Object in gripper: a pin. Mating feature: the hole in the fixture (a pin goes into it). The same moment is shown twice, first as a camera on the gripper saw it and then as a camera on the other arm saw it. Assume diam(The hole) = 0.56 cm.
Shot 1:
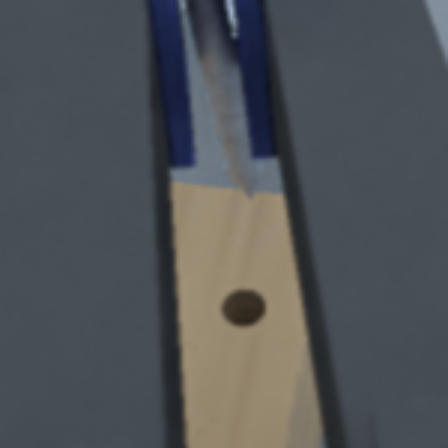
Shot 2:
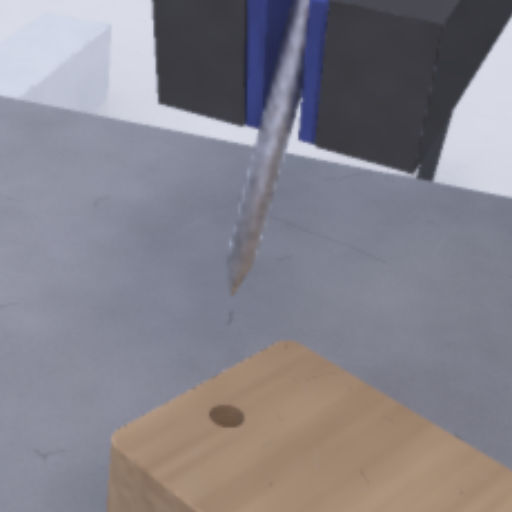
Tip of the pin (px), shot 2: [231, 294]
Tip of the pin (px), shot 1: [251, 196]
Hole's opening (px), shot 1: [243, 307]
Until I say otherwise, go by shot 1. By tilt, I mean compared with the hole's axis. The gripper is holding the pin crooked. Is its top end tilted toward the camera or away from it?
toward
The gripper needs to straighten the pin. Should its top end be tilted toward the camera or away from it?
away
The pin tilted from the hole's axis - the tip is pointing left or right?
Right
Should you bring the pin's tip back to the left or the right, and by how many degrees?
The left, 4.4°
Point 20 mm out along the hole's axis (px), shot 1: [233, 213]
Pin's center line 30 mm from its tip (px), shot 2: [286, 89]
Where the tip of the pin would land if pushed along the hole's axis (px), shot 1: [260, 301]
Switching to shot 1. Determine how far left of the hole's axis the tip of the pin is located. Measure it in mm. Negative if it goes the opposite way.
-2.2
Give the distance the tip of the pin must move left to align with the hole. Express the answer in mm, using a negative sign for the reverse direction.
2.2
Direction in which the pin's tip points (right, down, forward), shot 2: [-0.13, 0.77, 0.63]
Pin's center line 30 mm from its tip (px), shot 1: [211, 28]
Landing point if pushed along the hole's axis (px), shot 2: [212, 413]
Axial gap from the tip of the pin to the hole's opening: 22.0 mm
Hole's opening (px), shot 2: [227, 416]
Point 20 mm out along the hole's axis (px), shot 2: [245, 309]
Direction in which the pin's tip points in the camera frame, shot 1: [0.07, 0.59, 0.81]
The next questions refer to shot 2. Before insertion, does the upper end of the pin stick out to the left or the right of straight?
right
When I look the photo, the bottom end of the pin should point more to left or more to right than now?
right
